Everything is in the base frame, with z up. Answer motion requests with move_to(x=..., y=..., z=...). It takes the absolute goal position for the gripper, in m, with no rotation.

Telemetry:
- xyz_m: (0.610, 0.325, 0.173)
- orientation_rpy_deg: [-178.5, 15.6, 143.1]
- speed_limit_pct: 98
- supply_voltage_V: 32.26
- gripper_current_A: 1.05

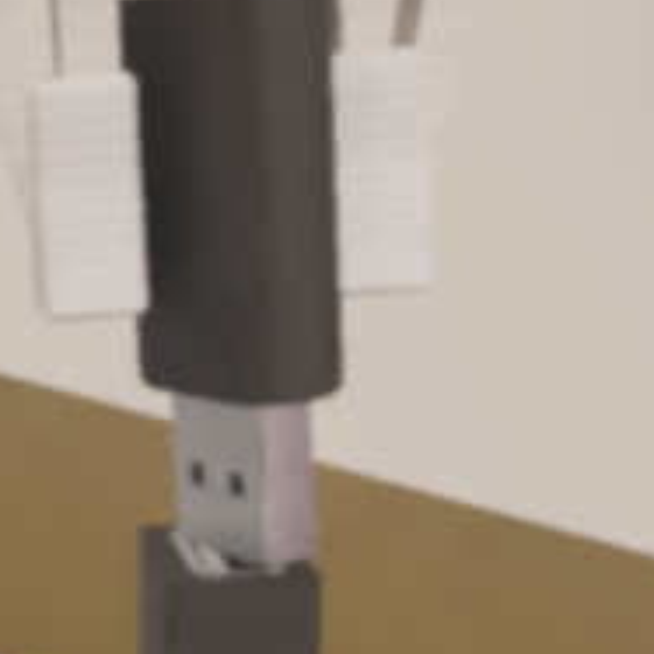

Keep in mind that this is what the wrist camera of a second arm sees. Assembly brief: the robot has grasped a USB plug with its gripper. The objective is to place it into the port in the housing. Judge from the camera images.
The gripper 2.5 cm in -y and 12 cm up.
move_to(x=0.610, y=0.300, z=0.293)
